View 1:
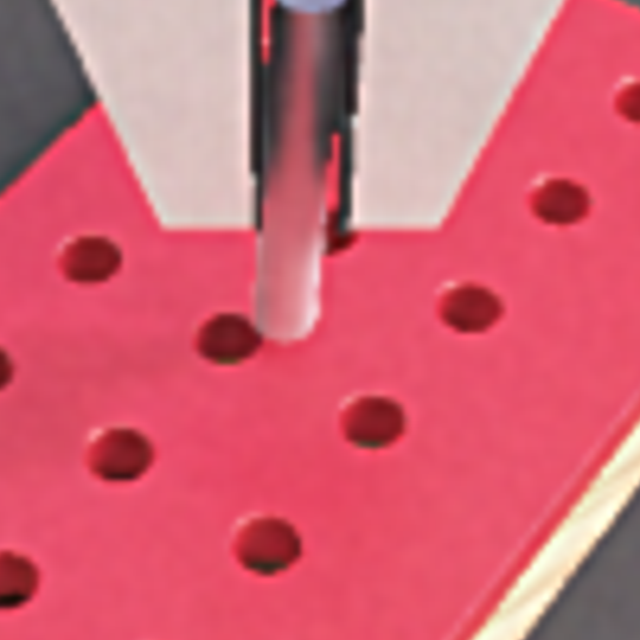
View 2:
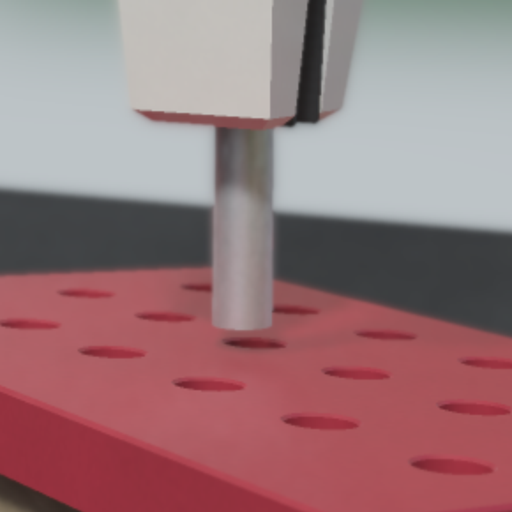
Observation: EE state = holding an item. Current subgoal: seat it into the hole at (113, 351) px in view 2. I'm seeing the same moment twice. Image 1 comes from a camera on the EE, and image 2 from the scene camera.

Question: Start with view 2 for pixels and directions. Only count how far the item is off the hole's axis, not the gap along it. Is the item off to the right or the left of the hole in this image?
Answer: The right

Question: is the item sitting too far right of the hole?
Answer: yes

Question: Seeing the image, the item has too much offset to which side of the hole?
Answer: The right

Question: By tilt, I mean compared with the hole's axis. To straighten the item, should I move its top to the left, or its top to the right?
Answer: Top to the right

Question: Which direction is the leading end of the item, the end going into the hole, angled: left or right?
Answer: right

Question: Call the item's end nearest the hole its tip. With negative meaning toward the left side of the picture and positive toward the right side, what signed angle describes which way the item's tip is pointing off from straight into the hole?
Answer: +2°

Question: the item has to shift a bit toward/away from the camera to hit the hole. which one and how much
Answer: toward, 4.1 mm

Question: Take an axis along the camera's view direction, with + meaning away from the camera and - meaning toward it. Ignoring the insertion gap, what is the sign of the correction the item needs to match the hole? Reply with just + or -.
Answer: -

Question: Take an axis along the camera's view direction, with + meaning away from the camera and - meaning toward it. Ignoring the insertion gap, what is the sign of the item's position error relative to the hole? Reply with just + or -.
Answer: +
